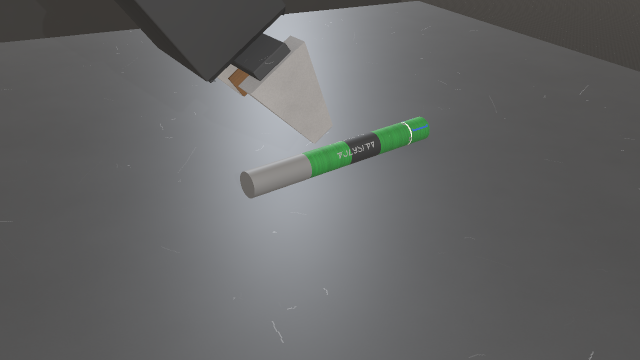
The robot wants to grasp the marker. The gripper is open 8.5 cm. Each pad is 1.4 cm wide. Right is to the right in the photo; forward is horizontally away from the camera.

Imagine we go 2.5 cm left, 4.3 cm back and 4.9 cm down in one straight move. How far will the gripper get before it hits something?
About 5.2 cm
